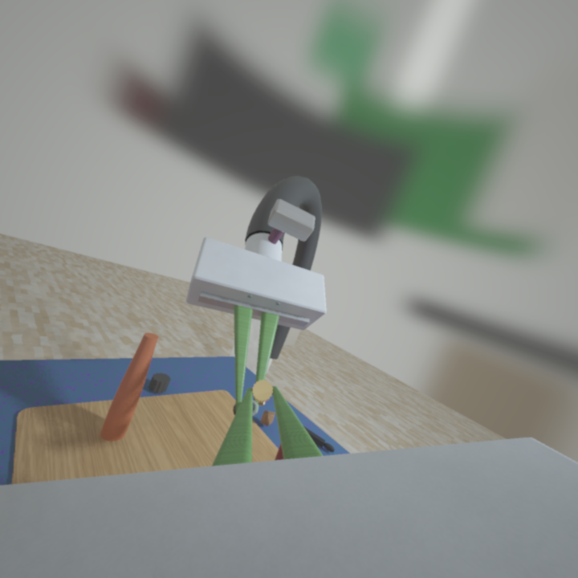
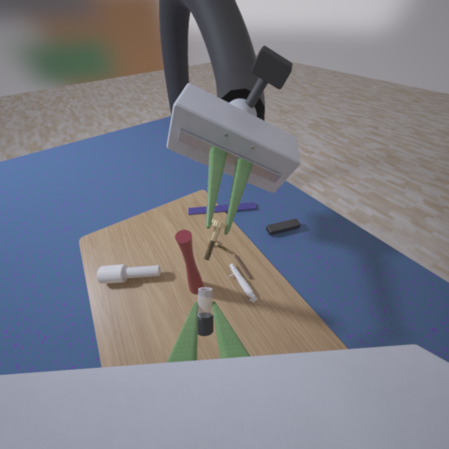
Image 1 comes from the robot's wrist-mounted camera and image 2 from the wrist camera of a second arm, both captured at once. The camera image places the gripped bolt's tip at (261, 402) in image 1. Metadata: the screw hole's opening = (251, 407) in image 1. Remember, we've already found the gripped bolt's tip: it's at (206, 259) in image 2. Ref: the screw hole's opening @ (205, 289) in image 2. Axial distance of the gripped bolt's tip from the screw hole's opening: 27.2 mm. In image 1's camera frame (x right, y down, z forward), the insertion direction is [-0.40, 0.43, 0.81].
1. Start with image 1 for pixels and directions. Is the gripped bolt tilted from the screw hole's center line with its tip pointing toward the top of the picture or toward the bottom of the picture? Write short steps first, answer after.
Tip at (261, 402)
30 mm back along its center line: (262, 392)
If it were straight, that would be at (275, 399)
The difference has a component of 8.8 px toward the top of the picture
At about 1.5 px/mm, that's 8.8 / 1.5 = 5.9 mm
Its back end leans asin(5.9 / 30) = 11° that way, so its tip points toward the bottom of the picture
Answer: down
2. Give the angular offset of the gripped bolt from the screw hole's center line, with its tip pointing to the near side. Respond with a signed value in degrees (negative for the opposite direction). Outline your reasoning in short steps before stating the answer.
Tip at (261, 402)
30 mm back along its center line: (262, 392)
If it were straight, that would be at (275, 399)
The difference has a component of 10.9 px to the near side
At about 1.3 px/mm, that's 10.9 / 1.3 = 8.4 mm
Its back end leans asin(8.4 / 30) = 16° that way, so its tip points to the far side
Answer: -16
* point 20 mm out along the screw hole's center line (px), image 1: (258, 406)
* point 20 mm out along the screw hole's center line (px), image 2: (205, 267)
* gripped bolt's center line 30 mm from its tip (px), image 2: (217, 229)
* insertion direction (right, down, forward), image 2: [-0.01, 1.00, -0.07]
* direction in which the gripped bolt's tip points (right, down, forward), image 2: [-0.34, 0.94, 0.02]
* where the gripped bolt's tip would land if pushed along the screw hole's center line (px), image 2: (205, 289)
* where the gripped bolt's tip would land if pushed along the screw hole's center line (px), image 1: (251, 404)
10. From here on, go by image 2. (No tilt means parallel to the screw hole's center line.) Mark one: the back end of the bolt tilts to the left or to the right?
right
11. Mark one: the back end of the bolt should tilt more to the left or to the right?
left
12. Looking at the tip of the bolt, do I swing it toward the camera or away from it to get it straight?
Toward
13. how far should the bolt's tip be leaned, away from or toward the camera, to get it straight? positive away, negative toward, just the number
-7°
